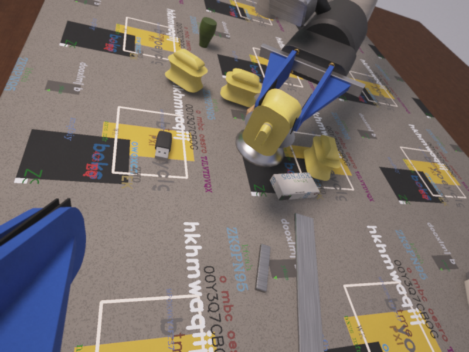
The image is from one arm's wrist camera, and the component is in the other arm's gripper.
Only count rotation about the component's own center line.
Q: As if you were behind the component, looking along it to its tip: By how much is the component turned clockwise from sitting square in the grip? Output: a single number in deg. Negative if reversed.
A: -11

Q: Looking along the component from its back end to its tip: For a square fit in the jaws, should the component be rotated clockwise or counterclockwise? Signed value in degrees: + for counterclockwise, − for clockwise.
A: -11

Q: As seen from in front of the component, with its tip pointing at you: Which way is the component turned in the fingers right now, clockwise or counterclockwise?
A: clockwise

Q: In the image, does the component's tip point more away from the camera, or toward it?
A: toward

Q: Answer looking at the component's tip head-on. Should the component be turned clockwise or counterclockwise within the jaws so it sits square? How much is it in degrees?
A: counterclockwise, 11°
